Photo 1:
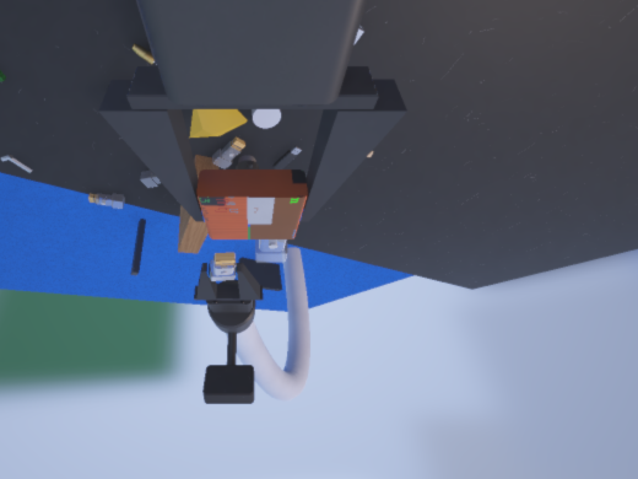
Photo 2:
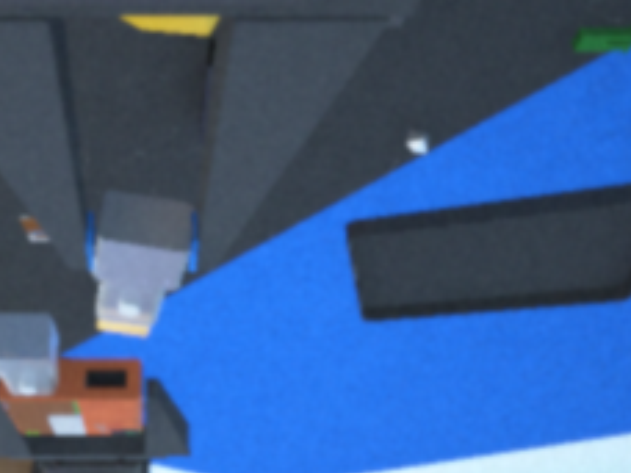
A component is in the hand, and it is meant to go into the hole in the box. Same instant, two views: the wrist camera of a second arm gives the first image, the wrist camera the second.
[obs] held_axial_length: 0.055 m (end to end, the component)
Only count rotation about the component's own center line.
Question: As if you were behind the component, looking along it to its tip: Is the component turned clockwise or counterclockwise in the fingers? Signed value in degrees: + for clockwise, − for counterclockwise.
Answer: 6

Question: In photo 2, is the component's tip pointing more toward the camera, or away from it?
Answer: Away

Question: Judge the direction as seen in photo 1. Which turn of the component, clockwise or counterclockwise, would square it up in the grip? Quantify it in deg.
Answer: Clockwise, 6°
